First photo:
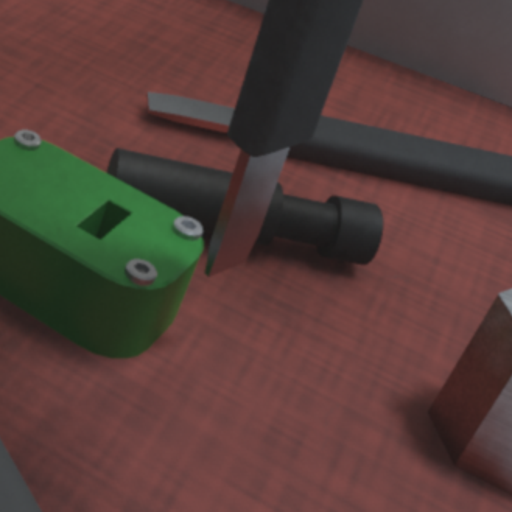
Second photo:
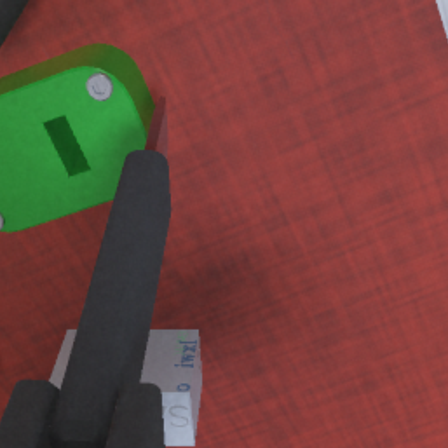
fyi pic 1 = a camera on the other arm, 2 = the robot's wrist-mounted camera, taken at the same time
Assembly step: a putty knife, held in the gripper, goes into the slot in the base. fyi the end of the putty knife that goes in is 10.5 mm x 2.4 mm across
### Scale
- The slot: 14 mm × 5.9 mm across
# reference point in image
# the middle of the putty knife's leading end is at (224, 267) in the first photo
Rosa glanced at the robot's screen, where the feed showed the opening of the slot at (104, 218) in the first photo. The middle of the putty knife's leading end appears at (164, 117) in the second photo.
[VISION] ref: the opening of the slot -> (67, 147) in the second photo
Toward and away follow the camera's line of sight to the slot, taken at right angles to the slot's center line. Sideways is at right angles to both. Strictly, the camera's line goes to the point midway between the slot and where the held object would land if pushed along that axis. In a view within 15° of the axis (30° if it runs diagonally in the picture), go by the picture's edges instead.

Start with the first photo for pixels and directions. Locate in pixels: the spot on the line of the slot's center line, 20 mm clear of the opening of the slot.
(130, 141)
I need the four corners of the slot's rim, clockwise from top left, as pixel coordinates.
(76, 225), (108, 199), (132, 212), (100, 239)
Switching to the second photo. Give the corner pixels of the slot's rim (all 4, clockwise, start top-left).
(42, 123), (64, 115), (90, 169), (69, 177)
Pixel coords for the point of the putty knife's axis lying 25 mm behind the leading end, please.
(152, 168)
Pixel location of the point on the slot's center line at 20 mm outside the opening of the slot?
(50, 180)
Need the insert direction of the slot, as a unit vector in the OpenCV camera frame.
[0.02, -0.63, 0.77]
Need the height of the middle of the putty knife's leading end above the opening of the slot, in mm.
4.0
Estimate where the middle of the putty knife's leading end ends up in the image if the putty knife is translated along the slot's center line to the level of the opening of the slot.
(166, 111)
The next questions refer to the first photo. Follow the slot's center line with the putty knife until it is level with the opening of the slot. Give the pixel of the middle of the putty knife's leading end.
(218, 283)
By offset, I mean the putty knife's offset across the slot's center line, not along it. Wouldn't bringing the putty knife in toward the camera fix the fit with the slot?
No
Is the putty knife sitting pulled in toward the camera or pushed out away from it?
Pulled in toward the camera, 6.9 mm.
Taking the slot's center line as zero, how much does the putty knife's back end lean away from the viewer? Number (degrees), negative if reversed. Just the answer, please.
-4
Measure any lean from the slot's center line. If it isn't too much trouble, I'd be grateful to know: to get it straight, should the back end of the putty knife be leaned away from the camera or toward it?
Away
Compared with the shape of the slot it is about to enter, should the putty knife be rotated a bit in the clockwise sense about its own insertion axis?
No
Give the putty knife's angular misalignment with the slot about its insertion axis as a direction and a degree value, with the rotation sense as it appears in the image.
clockwise 20 deg
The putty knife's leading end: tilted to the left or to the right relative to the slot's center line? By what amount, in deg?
3° right
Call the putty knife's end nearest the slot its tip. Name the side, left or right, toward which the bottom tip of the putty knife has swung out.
right
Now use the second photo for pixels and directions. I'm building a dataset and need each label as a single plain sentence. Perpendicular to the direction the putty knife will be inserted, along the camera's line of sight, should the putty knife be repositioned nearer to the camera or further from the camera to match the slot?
It should be repositioned further from the camera.
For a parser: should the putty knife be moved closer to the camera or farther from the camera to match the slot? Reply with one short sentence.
It should be moved farther from the camera.
